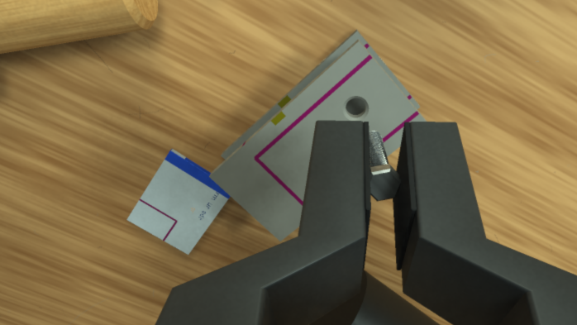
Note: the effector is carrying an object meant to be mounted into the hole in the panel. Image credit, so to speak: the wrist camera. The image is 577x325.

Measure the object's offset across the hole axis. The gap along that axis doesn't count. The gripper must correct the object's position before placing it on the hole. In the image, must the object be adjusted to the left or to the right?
To the left
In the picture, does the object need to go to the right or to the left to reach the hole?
It needs to go to the left.
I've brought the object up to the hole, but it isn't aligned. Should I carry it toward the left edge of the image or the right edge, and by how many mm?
The left edge, 4 mm
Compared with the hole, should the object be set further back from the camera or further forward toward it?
Further forward
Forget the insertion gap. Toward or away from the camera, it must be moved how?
Toward the camera
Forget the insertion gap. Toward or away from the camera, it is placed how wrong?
Too far away from the camera
